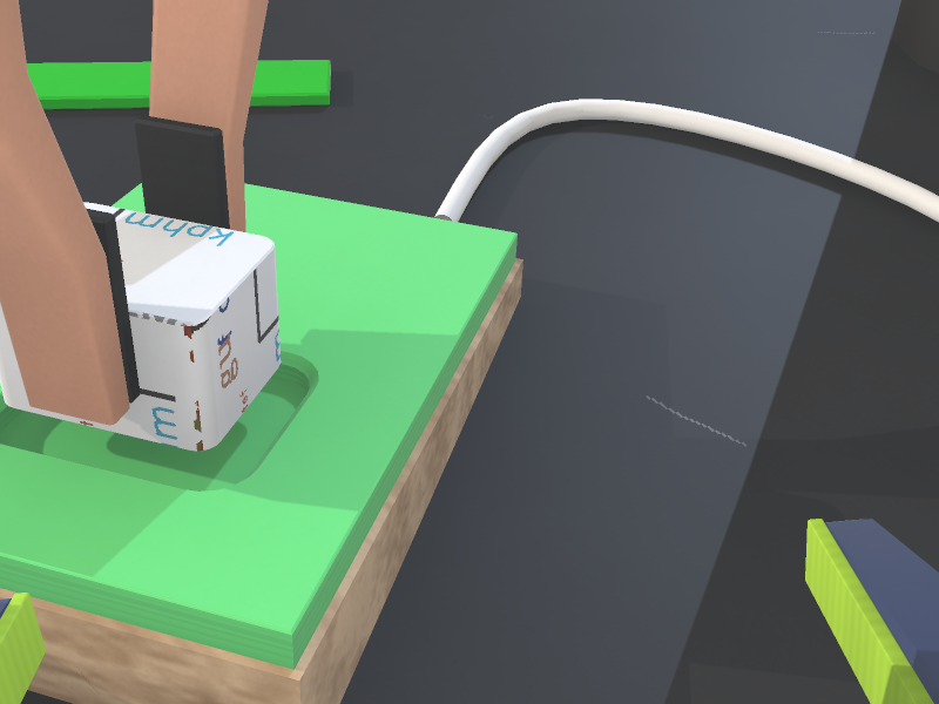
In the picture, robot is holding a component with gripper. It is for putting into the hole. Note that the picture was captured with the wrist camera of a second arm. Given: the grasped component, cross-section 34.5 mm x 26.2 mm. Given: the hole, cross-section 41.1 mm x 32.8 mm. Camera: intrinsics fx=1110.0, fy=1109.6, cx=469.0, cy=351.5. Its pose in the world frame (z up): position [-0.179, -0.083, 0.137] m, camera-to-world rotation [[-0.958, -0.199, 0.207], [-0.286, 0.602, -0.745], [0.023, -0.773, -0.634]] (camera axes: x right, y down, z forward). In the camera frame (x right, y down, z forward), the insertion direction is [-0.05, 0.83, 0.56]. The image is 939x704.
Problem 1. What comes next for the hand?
It's lined up and straight, so guide it straight in.

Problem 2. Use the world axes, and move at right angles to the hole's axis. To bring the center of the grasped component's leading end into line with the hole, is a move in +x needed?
no

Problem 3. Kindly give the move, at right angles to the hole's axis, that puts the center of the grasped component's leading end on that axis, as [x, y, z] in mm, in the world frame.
[-1.1, 0.1, 0.0]

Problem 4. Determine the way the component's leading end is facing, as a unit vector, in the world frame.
[0.00, 0.10, -1.00]

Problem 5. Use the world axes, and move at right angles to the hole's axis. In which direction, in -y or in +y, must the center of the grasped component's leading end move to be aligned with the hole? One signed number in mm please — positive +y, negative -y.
+0.1

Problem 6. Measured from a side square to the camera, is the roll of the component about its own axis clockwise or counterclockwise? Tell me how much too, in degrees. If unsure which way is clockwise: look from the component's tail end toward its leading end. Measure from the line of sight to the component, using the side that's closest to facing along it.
clockwise, 34.1 degrees

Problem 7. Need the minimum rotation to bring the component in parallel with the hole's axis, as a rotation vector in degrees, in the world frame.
[0, 0, 0]
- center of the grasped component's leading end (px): [147, 380]
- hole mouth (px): [155, 395]
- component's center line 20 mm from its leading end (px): [132, 266]
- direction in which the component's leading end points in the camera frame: [-0.05, 0.83, 0.56]
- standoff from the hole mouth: 2.5 mm
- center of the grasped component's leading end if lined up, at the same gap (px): [154, 382]
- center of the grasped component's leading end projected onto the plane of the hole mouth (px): [149, 393]
